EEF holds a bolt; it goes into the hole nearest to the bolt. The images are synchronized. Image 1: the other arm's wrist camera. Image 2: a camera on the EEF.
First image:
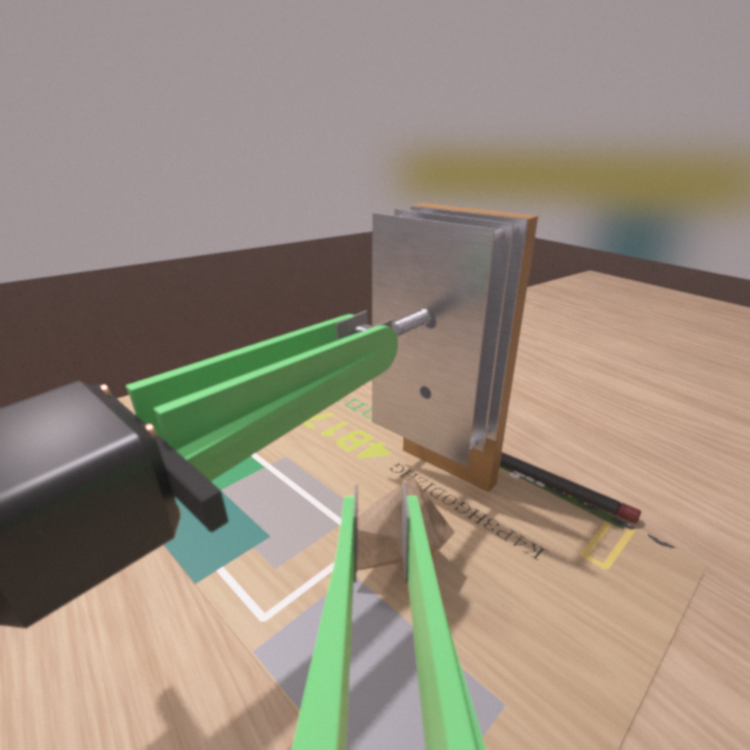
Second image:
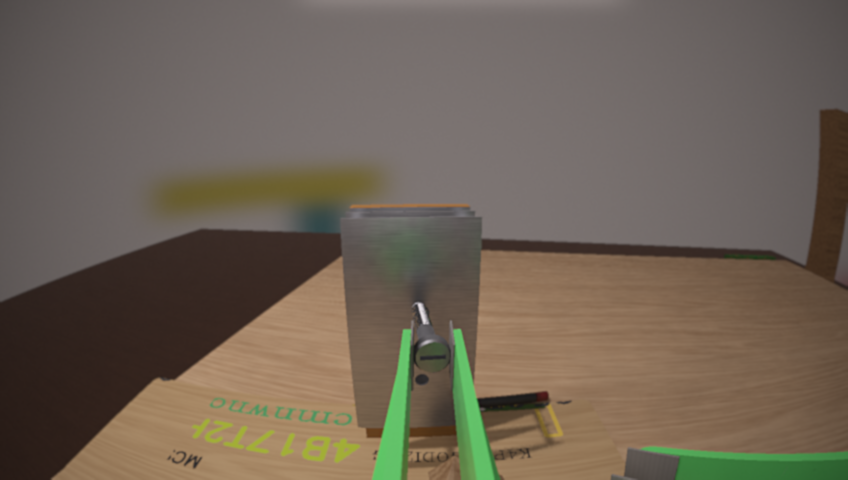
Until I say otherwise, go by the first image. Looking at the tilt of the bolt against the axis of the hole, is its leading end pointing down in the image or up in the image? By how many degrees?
0 deg
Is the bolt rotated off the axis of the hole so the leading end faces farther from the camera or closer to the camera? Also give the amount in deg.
Farther, 4 deg
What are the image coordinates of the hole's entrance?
(429, 321)
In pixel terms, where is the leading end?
(424, 316)
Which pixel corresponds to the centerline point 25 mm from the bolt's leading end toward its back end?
(397, 327)
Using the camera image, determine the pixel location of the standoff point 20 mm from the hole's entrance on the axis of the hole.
(407, 332)
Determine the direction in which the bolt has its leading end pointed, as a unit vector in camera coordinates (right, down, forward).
[0.61, -0.33, 0.72]
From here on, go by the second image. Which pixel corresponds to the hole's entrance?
(421, 312)
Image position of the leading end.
(418, 309)
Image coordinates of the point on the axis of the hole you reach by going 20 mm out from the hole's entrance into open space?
(423, 329)
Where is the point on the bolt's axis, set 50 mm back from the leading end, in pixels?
(431, 352)
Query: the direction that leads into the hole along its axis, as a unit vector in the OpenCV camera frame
[-0.06, -0.23, 0.97]
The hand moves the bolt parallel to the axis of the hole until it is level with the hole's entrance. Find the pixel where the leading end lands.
(418, 307)
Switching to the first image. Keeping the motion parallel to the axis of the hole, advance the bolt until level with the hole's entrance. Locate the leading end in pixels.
(427, 314)
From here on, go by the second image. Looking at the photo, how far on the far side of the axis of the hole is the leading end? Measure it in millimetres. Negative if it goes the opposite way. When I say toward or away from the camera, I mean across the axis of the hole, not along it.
-3.6
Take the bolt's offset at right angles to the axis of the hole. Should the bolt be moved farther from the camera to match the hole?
Yes
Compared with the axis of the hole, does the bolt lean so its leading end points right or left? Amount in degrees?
Left, 4 deg
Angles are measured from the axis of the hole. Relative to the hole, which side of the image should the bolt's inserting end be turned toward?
Right
